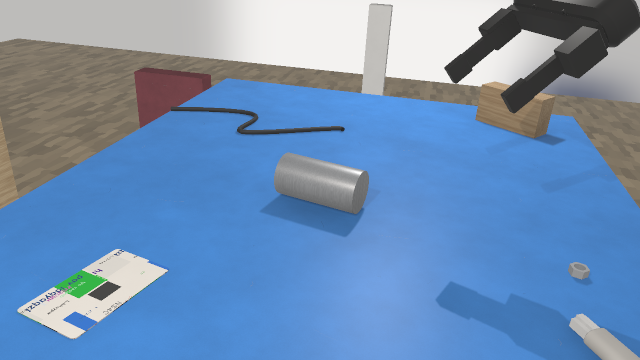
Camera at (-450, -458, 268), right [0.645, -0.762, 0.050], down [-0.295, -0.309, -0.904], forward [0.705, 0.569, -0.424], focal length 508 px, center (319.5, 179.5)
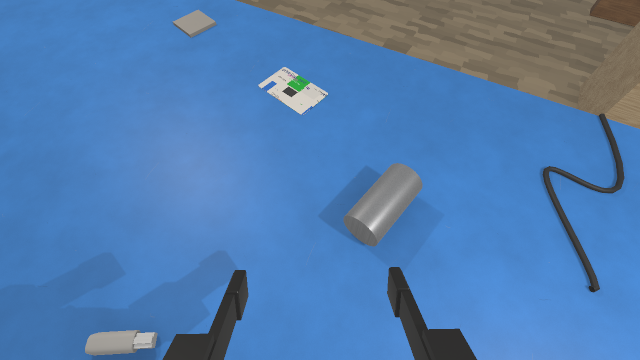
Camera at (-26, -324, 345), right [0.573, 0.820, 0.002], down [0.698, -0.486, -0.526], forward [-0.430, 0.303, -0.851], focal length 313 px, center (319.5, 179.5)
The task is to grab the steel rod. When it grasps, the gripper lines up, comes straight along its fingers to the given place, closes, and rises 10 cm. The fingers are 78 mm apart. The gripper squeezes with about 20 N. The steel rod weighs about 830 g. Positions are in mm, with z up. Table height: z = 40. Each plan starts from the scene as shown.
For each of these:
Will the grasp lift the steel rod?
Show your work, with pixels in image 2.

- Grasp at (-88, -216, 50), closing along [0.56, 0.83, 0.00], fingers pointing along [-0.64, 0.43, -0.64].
Open fingertips: (333, 240) and (412, 239)
Their height above the table: 10 mm
Way in: clear.
The fingers overlap it by 15 mm from their tips.
They meet a corner or a slope.
That's too steep for friction to hold.
Answer: No.

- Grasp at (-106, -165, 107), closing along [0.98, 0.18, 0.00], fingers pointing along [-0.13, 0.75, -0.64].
Open fingertips: (379, 146) and (449, 197)
Their height above the table: 67 mm
Way in: clear.
Between the pads: nothing. They close 27 mm to the side of it.
Answer: No.
